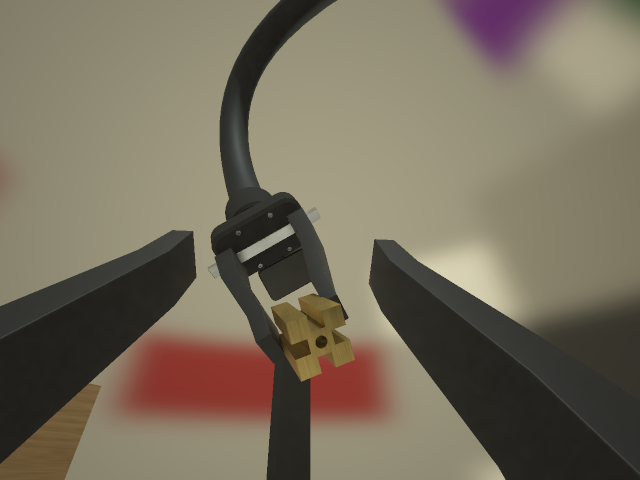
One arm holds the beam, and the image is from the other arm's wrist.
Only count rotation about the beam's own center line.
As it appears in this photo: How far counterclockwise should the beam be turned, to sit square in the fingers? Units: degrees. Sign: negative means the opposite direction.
15
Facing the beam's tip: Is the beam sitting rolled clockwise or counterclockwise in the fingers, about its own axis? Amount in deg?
Clockwise, 15 degrees
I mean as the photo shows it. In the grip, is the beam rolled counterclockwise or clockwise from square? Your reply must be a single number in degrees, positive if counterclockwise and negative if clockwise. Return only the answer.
-15
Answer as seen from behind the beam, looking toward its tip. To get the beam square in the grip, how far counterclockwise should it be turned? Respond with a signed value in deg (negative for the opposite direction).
-15
